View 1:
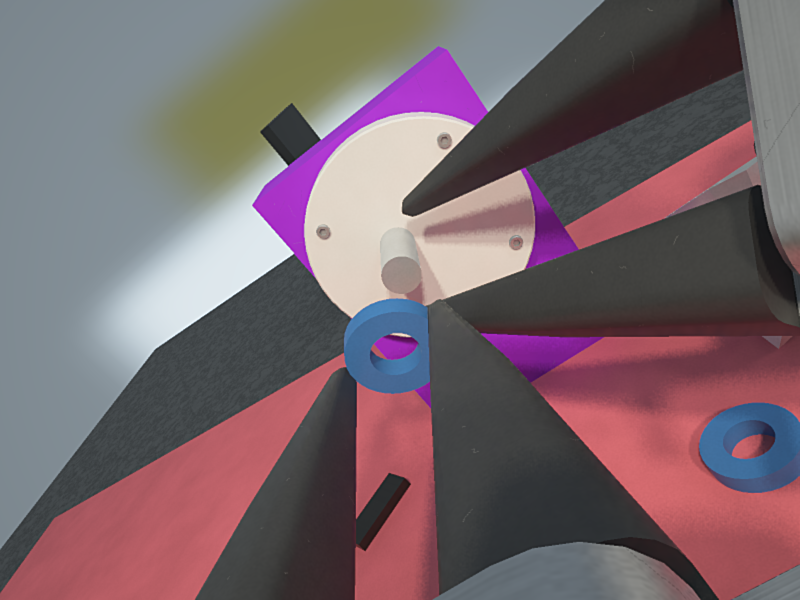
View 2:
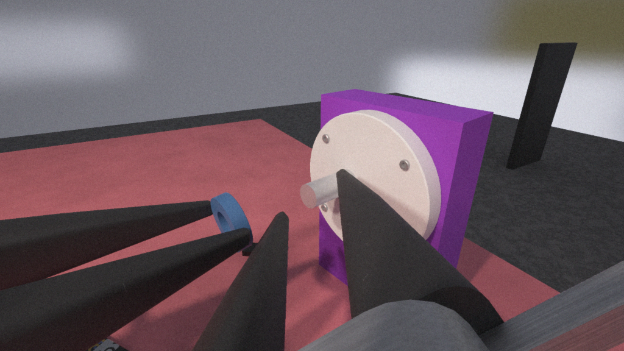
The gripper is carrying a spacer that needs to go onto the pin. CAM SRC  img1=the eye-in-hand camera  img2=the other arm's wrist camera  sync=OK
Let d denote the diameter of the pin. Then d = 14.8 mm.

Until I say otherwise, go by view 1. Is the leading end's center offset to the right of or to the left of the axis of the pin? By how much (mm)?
Left, 5 mm
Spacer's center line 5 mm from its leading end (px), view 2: [229, 223]
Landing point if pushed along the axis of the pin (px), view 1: [389, 284]
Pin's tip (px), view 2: [308, 196]
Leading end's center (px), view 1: [393, 339]
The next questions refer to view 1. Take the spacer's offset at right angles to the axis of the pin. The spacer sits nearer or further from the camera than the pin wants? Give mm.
Further, 3 mm.
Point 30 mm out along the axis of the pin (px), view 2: [264, 214]
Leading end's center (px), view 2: [237, 218]
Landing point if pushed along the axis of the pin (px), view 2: [301, 193]
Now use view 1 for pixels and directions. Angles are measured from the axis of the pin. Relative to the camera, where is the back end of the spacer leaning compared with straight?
Away from the camera
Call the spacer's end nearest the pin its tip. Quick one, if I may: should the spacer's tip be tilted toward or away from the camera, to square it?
Away
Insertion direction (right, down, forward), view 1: [-0.03, -0.42, 0.91]
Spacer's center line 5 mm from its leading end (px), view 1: [395, 349]
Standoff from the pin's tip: 43 mm
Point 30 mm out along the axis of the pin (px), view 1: [405, 310]
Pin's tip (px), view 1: [401, 275]
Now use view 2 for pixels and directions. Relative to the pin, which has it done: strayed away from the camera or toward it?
away
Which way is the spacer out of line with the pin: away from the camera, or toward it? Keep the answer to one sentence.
It is out of line away from the camera.
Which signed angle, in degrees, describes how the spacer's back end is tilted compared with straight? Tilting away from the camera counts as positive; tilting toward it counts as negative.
+6.8°
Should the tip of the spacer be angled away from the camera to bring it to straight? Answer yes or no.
yes
